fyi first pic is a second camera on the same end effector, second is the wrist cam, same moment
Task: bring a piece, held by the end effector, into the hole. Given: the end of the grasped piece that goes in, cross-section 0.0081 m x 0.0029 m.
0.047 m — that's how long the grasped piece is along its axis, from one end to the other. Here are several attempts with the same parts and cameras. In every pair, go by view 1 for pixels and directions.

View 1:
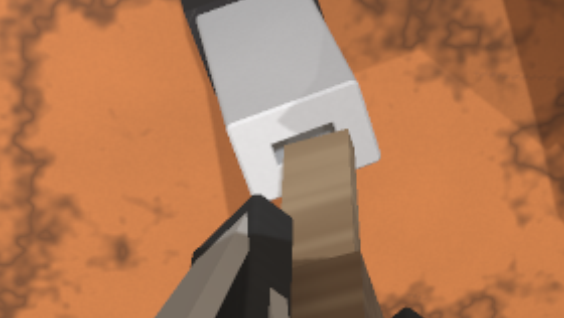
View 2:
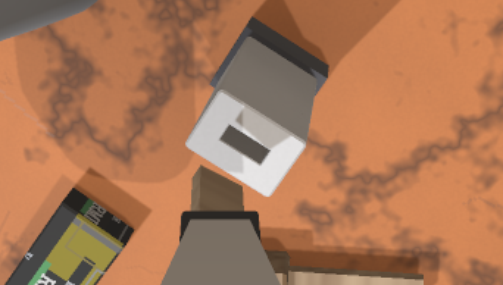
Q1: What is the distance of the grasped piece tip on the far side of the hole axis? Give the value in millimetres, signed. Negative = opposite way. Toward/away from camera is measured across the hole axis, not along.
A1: -4.4
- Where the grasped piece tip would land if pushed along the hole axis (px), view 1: (304, 112)

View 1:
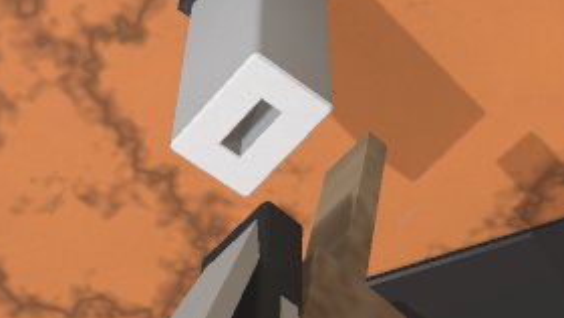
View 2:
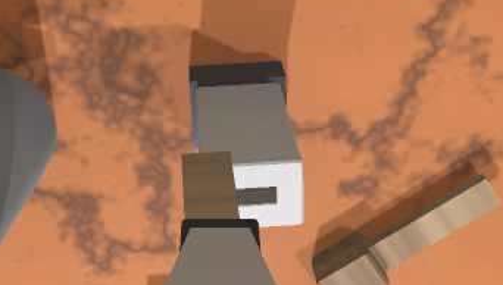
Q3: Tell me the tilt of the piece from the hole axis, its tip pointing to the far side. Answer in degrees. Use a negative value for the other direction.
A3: +5.5
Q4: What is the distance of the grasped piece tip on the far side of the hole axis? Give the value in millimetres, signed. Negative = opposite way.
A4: +0.9
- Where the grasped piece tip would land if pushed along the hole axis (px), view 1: (354, 133)

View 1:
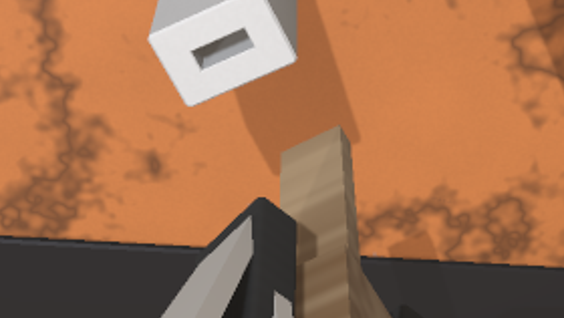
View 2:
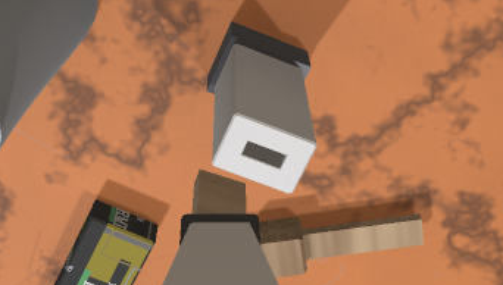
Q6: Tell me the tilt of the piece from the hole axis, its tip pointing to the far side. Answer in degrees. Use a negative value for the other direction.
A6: 0.0
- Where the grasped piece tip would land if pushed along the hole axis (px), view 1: (312, 50)

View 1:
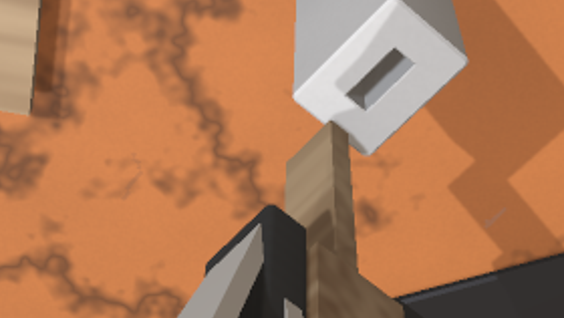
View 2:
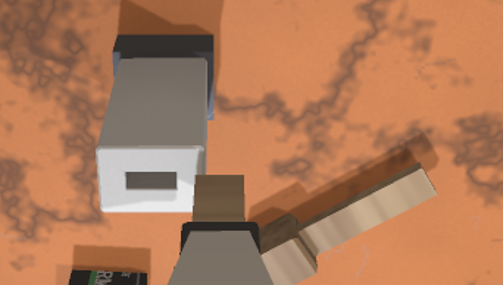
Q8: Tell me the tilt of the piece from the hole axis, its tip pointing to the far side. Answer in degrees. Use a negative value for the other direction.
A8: +0.4
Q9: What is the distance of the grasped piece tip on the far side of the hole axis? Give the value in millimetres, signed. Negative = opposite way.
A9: +8.2
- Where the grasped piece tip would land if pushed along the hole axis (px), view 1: (316, 143)

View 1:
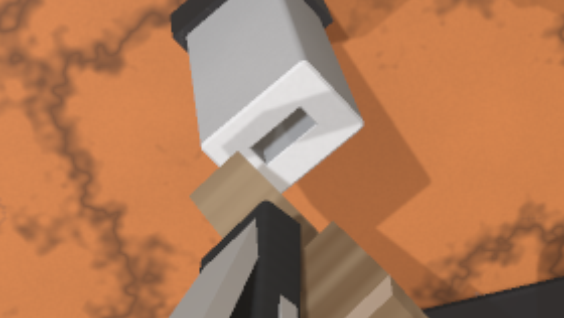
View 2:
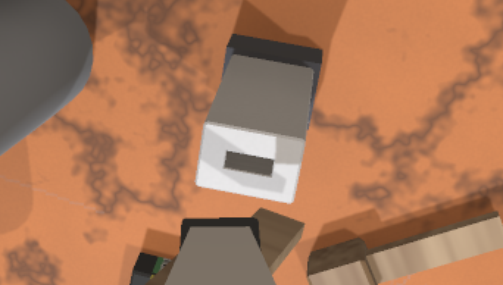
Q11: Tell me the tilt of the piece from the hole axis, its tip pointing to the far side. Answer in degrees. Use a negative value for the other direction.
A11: +3.1
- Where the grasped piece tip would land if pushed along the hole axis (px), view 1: (215, 145)
